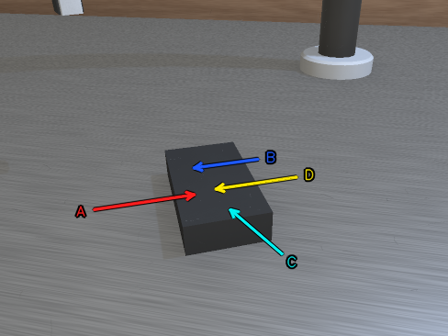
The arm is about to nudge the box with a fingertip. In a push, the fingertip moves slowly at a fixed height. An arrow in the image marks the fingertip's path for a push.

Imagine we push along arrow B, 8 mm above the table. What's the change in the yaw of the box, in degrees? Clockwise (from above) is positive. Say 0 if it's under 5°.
-34
